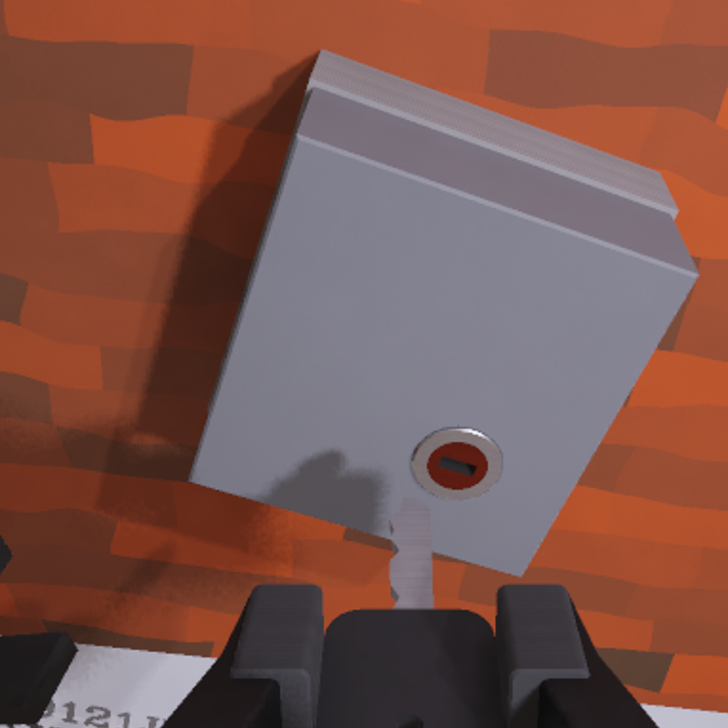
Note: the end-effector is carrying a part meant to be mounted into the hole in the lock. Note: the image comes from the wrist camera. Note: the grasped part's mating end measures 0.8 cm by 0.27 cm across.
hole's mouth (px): (457, 466)
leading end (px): (409, 502)
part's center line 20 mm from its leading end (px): (409, 582)
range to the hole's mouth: 22.7 cm
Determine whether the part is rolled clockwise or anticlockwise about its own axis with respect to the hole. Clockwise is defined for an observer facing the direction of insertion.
anticlockwise
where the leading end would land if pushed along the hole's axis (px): (413, 399)
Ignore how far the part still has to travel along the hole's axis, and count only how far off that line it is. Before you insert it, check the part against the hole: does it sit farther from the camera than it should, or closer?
Closer
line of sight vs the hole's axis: 39°
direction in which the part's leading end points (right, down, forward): [0.00, -0.54, 0.84]
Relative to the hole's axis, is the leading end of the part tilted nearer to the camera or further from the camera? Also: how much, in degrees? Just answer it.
1° nearer
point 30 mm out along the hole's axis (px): (459, 559)
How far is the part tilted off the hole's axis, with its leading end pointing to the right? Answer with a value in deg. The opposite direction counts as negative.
-2
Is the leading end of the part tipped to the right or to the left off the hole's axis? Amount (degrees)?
2° left
